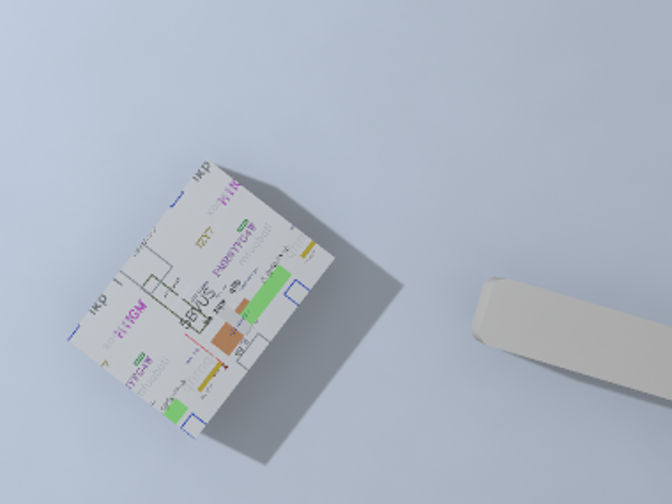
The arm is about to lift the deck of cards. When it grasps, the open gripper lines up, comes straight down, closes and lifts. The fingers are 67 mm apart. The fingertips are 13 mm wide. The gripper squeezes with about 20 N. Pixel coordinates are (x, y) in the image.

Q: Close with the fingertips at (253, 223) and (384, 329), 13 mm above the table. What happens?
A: A finger hits the deck of cards on the way in.
